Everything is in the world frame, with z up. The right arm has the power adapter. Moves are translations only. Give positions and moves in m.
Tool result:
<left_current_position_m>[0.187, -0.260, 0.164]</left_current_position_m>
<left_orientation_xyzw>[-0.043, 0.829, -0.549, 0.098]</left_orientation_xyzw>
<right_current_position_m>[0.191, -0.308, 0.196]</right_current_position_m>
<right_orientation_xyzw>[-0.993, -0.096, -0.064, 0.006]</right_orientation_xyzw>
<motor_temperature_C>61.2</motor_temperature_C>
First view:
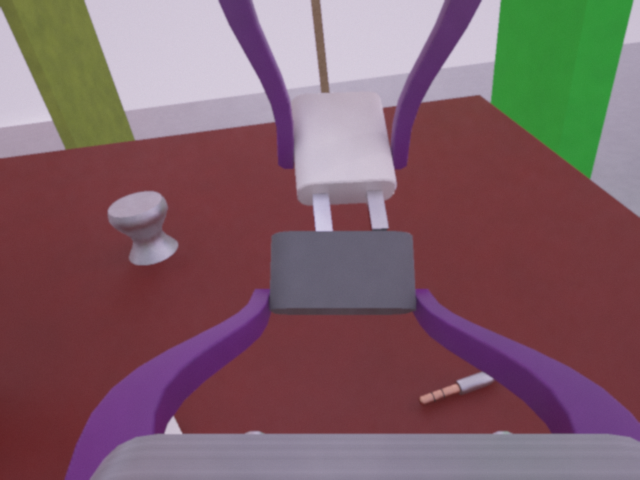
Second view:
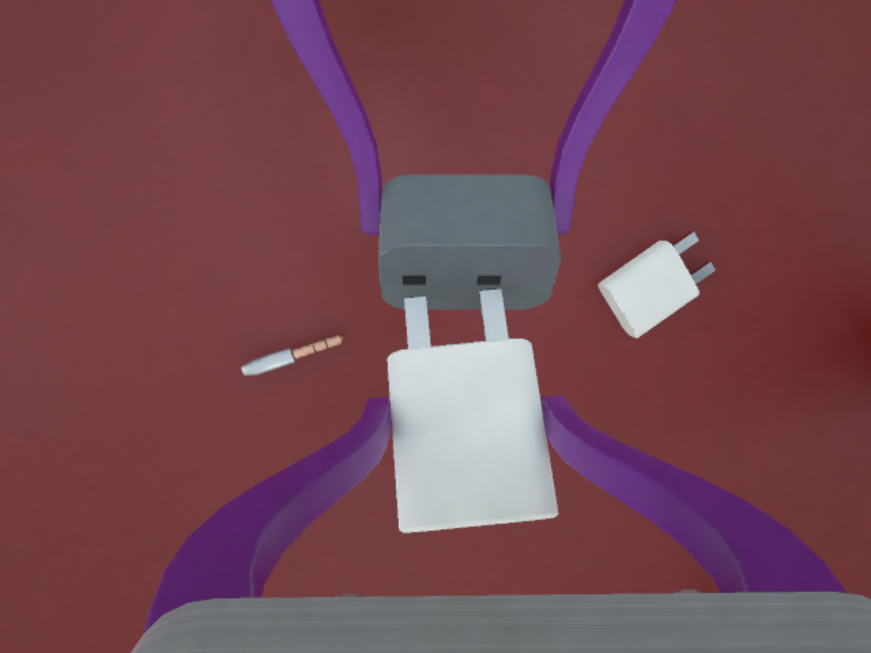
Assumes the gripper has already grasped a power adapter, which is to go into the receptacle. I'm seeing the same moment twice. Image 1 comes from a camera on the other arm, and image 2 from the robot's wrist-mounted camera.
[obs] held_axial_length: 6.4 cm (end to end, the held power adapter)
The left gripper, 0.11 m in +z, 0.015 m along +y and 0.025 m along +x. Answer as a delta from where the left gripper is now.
[0.025, 0.015, 0.110]
